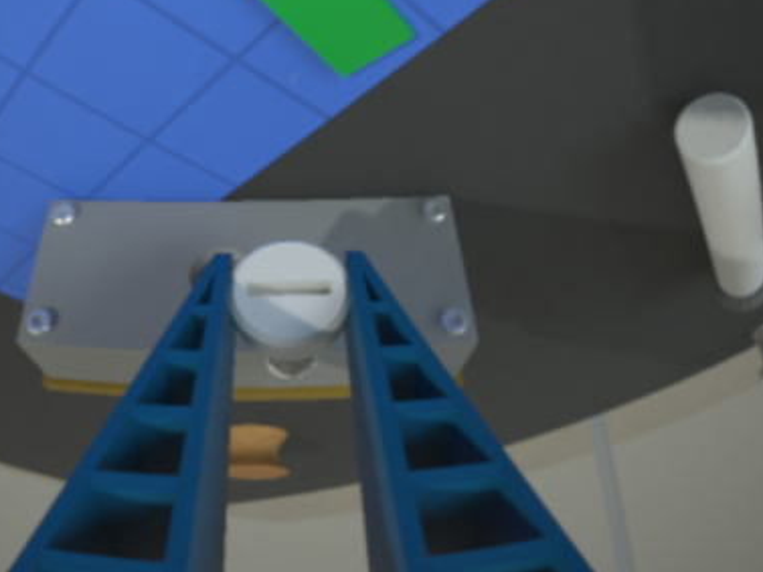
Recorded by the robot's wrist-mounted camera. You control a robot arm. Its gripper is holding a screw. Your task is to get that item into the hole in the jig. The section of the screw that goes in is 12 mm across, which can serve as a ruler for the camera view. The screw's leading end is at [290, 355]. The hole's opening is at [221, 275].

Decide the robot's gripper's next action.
Move the screw 14 mm to the left and 24 mm further from the camera. Then push it straight in.
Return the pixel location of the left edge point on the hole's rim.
[196, 278]
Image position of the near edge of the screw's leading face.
[294, 378]
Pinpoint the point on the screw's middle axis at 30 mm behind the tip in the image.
[289, 297]
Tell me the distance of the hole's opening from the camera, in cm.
15.8 cm
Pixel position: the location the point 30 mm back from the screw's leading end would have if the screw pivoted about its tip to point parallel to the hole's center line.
[289, 297]
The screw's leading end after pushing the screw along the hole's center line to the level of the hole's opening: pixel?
[290, 357]
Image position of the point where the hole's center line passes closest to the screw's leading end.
[221, 273]
